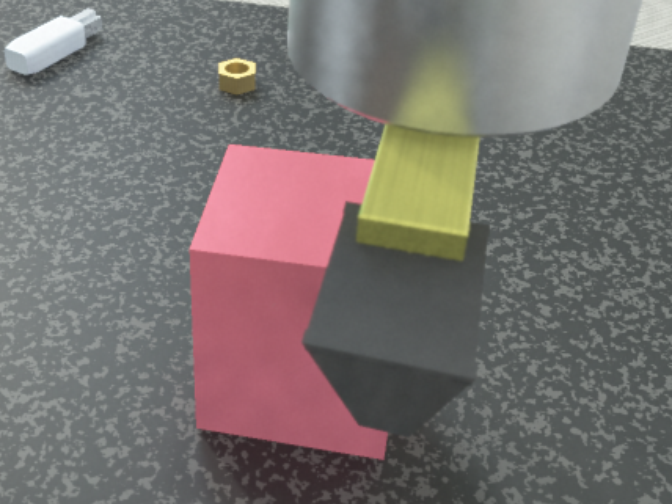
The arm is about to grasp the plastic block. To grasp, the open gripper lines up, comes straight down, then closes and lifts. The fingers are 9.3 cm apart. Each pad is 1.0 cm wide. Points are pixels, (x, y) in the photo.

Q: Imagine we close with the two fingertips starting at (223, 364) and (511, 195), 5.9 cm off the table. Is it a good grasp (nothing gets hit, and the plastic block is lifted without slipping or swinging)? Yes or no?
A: No
